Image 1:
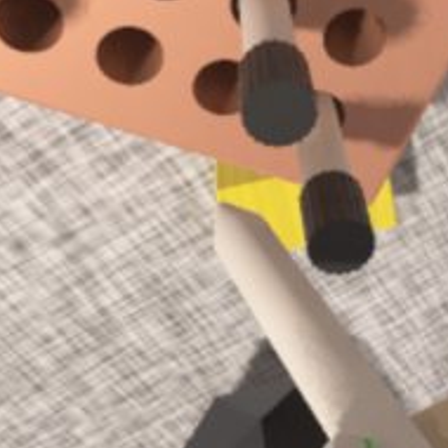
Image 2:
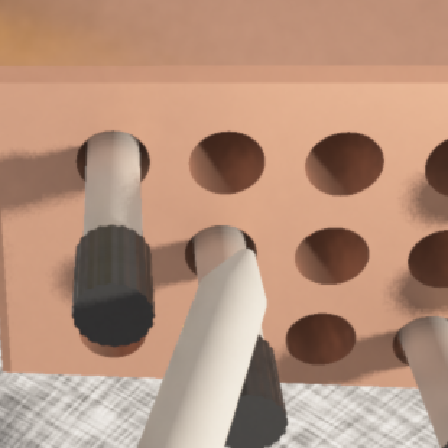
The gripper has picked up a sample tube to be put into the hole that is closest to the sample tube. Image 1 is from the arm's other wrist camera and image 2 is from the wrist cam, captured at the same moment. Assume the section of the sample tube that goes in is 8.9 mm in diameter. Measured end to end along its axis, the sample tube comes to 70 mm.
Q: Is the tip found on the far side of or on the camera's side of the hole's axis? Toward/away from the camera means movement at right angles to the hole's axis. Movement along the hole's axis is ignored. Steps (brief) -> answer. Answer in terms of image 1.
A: Image 1: tip at (221, 207), hole at (225, 87)
Image 2: tip at (246, 254), hole at (226, 163)
Let g be the gap along the axis, d the offset away from image 1's camera, and s the offset to the right in image 1
s ≈ -1.2 mm
In image 1 it looks 19.1 mm out along the axis: 0.49 g + 0.87 d + 0.01 s = 19.1
In image 2 it looks 12.6 mm out along the axis: 0.54 g - 0.83 d + 0.16 s = 12.6
Solving: g = 30.8 mm, d = 4.6 mm
So: Far side

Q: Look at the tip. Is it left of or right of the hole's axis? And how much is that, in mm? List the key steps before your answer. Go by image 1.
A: Tip at (221, 207), hole at (225, 87)
Gap along the axis ≈ 30.7 mm
Pushed straight in, it lands at (219, 108)
Its miss has a component of 6.2 px left
Scale that way ≈ 5.25 px/mm
Offset = 6.2 / 5.25 = 1.2 mm
So: 1.2 mm left

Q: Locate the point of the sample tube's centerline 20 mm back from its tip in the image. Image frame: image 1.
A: (274, 286)

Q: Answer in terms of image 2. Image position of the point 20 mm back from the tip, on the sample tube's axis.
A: (208, 366)

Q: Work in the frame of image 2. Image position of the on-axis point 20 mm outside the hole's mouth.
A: (240, 235)

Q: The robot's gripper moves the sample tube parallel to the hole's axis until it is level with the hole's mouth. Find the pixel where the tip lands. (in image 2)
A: (224, 139)

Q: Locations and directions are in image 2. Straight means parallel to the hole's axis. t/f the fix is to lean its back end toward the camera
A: true

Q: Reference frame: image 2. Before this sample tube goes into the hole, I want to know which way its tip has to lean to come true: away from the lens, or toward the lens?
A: Away from the lens

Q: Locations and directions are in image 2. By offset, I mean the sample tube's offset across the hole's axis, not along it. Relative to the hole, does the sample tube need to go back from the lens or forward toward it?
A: Back from the lens, 4.7 mm.

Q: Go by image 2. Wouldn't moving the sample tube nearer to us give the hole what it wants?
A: No
